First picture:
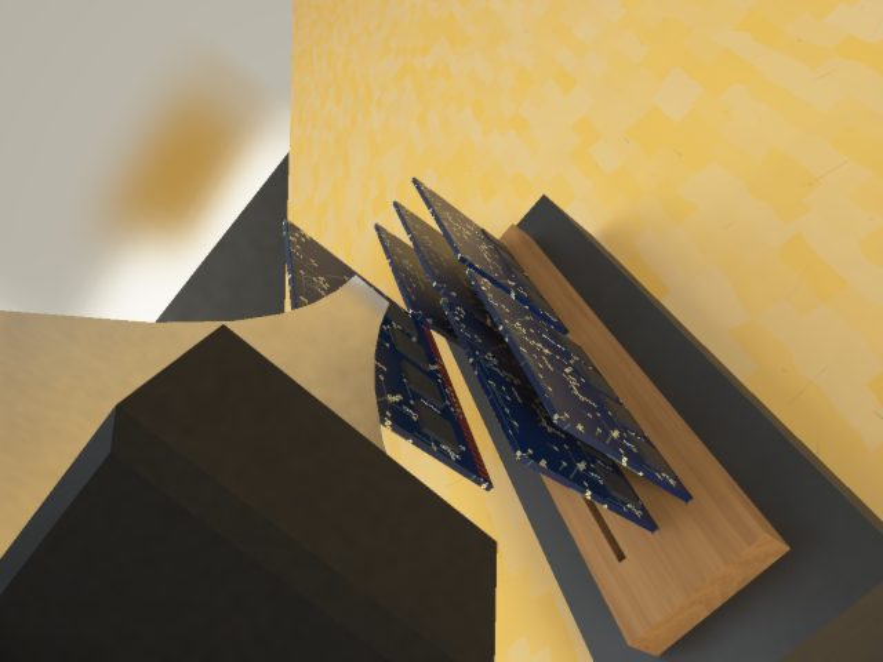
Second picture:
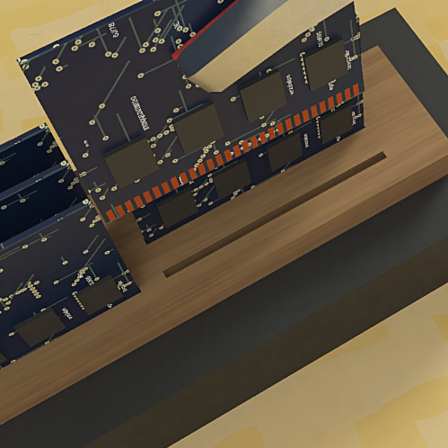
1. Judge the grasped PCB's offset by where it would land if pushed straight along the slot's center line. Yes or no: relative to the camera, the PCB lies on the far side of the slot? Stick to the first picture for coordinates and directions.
Yes
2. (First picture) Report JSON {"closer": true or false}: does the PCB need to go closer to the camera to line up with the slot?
{"closer": true}
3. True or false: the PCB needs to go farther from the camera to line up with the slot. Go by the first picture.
False
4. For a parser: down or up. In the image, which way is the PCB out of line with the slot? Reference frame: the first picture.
up
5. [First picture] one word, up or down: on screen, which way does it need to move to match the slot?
down
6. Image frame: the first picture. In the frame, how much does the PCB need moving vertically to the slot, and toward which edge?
0.9 mm, toward the bottom edge
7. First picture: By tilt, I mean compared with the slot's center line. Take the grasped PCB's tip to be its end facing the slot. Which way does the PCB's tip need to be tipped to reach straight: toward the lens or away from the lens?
Toward the lens, by 2°.
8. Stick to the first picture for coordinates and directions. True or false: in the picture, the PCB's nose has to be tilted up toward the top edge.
True
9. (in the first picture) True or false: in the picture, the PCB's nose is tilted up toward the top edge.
False
